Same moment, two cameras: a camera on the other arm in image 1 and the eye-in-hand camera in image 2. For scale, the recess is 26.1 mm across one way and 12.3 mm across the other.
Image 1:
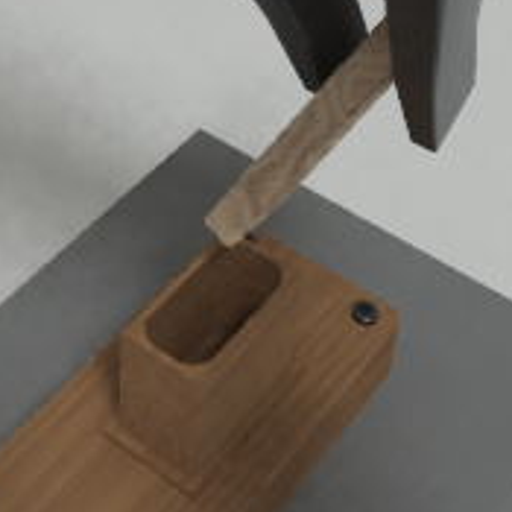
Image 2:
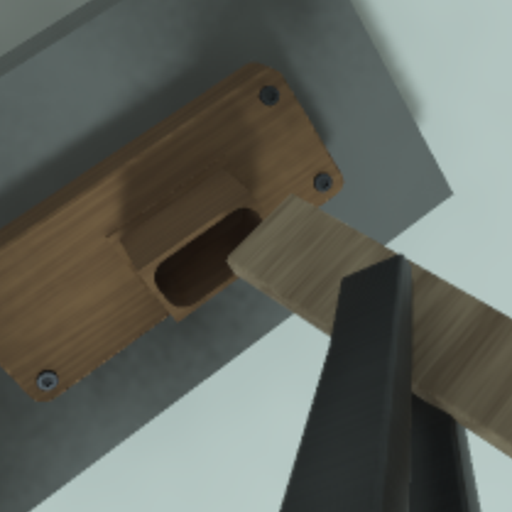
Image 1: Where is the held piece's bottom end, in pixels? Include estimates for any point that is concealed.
(245, 209)

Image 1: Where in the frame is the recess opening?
(214, 301)

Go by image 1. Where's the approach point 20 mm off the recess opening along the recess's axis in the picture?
(223, 209)

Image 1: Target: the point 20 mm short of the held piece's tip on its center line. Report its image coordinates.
(315, 132)

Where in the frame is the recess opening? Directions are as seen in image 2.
(213, 257)

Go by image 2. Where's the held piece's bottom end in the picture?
(263, 233)

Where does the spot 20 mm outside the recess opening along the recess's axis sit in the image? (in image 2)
(240, 289)

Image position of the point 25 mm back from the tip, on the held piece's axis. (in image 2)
(352, 287)

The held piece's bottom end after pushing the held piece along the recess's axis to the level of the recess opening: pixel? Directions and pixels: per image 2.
(249, 219)

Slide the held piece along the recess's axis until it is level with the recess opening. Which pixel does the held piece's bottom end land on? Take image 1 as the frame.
(240, 254)

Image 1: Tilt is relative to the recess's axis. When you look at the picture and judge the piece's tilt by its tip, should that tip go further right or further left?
The tip should go further right.

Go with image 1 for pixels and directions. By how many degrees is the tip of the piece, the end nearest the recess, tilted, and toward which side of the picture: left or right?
28° to the left

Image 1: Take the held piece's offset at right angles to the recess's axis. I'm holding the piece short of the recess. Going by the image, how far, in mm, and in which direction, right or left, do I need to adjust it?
3.4 mm, left

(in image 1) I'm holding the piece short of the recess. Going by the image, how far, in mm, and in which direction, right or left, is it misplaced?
3.4 mm, right

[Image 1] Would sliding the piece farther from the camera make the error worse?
Yes

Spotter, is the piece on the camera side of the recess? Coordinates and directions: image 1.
No
